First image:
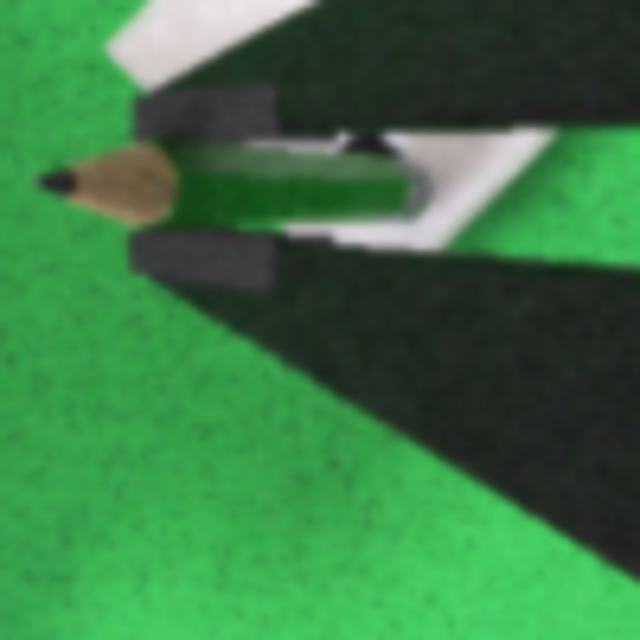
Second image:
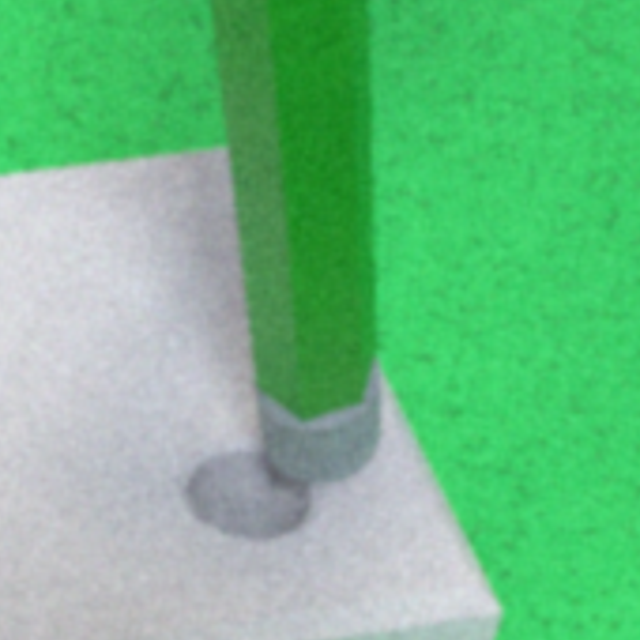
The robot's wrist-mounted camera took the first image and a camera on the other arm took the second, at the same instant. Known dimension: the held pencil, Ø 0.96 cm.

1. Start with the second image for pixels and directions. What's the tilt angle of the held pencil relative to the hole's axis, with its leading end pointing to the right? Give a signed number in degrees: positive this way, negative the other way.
8
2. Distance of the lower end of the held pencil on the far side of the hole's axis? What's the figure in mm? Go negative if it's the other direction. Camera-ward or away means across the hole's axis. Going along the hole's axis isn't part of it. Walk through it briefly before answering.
Leading end at [321, 437], hole at [251, 486]
Gap along the axis ≈ 3.4 mm
Pushed straight in, it lands at [314, 467]
Its miss has a component of 30.4 px further from the camera
Scale that way ≈ 8.6 px/mm
Offset = 30.4 / 8.6 = 3.5 mm
Answer: 3.5
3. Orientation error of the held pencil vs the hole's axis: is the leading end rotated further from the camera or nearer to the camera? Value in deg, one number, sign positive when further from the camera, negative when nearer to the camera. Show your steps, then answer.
If it were straight, the held pencil would be seen about 47° from end-on
It's seen about 29° from end-on
Its rear end leans 47 - 29 = 18° nearer to the camera, so its leading end points further from the camera
Answer: 18
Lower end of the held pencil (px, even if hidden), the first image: [404, 190]
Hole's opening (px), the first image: [370, 167]
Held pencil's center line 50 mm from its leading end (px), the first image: [274, 187]
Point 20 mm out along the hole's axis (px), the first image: [372, 168]
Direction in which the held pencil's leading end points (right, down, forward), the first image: [0.44, -0.05, 0.90]
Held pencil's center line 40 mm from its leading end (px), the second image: [300, 138]
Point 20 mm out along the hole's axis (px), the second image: [286, 297]
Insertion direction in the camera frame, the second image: [0.00, 0.63, 0.78]
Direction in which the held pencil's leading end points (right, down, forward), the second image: [0.21, 0.38, 0.90]
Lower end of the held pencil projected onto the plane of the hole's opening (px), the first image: [403, 190]
